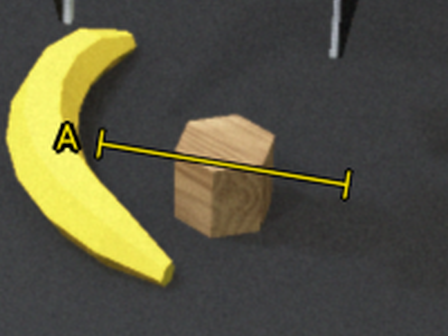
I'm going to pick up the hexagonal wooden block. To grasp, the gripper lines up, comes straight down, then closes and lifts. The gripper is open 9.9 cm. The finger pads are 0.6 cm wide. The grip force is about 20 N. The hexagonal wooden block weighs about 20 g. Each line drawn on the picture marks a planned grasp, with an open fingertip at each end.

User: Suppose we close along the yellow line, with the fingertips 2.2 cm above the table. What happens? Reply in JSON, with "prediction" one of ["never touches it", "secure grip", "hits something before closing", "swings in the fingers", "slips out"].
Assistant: {"prediction": "secure grip"}
